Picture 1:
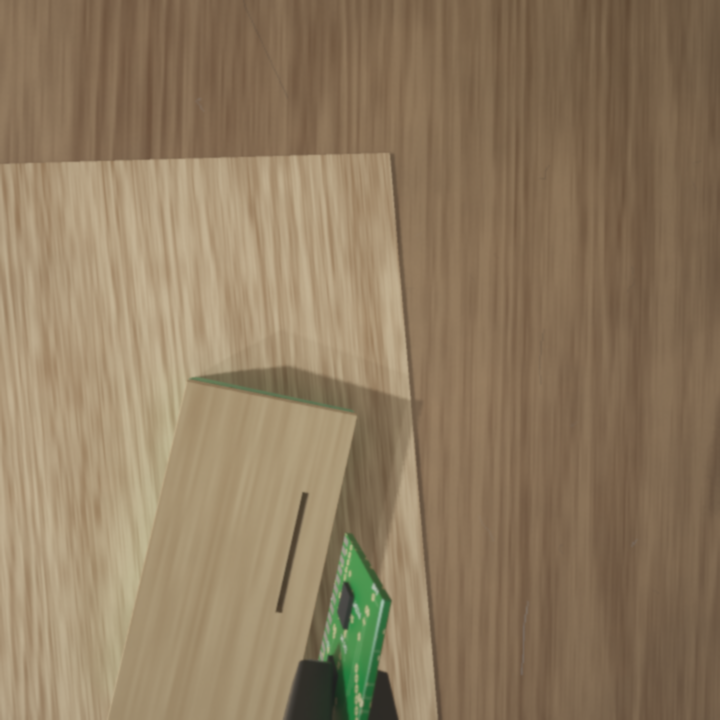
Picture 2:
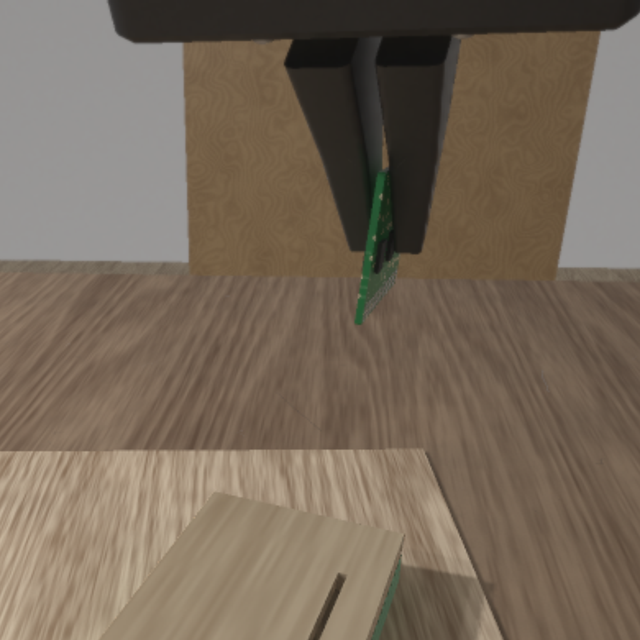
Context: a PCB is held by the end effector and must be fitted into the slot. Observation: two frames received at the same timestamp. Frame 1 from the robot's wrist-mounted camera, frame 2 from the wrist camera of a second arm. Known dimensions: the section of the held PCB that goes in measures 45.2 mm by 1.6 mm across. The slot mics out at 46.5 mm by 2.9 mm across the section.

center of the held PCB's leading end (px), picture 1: (326, 638)
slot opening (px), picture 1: (292, 552)
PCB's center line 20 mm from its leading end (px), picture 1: (343, 704)
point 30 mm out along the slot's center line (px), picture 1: (300, 592)
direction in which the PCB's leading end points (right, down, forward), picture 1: [-0.22, 0.02, 0.98]
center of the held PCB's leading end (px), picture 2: (376, 302)
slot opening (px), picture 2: (324, 614)
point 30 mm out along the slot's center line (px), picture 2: (341, 518)
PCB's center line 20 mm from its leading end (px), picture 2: (391, 211)
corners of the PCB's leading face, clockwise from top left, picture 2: (388, 283), (394, 283), (361, 325), (354, 323)
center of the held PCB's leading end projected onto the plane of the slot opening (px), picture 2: (327, 584)
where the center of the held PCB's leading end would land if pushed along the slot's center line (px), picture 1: (294, 511)

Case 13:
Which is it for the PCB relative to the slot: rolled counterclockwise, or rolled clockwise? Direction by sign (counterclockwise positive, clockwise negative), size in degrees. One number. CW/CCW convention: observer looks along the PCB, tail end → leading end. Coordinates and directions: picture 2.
0

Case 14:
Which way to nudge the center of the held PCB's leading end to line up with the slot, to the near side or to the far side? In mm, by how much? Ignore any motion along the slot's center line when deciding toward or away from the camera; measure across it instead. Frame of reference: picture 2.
near side, 15.5 mm

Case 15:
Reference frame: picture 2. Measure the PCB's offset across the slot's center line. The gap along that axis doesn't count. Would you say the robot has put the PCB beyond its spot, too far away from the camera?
Yes

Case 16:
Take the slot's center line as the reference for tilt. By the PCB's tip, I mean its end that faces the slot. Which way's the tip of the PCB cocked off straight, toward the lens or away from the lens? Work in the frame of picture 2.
Toward

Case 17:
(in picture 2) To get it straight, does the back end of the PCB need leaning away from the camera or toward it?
Toward the camera

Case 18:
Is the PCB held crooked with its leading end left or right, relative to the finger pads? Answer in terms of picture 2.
left

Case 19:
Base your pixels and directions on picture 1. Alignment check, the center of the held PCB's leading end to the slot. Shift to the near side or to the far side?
far side

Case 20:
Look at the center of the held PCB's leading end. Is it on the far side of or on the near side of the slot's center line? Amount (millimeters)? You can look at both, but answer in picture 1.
near side, 15.0 mm
